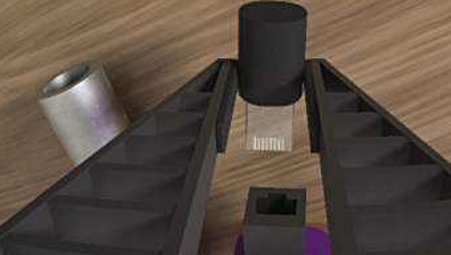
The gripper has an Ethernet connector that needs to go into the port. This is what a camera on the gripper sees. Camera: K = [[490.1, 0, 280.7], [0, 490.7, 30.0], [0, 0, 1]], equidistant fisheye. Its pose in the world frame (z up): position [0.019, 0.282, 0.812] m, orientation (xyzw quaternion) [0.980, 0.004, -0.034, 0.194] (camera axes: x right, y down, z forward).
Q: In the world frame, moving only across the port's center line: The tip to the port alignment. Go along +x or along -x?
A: +x

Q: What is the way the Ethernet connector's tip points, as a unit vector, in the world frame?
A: [-0.04, -1.00, 0.00]

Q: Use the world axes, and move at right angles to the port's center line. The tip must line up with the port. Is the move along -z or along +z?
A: -z

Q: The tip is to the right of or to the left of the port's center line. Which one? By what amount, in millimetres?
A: Left, 2 mm

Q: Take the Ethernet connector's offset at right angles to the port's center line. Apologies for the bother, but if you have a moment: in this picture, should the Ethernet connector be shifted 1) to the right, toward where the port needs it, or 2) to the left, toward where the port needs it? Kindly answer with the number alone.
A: 1

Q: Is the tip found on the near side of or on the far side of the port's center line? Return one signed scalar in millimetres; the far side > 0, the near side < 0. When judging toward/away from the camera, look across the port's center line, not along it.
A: -3

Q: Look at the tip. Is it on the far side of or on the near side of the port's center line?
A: Near side

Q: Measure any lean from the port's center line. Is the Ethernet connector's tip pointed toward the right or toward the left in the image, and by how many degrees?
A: Toward the left, 2°

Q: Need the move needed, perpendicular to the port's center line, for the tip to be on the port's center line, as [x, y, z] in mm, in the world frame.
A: [1.2, 0.0, -3.2]

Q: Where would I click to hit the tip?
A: [268, 143]

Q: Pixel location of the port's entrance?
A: [275, 206]

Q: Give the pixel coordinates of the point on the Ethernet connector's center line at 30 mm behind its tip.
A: [272, 35]

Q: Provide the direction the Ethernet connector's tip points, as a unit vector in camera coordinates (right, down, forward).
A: [-0.04, 0.92, 0.38]

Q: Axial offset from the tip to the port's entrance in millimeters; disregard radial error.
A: 25 mm

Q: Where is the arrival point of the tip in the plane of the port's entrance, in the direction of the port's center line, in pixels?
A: [270, 213]

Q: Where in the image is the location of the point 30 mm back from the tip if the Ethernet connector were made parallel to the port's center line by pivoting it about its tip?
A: [266, 35]

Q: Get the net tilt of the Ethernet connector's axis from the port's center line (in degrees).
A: 2 degrees
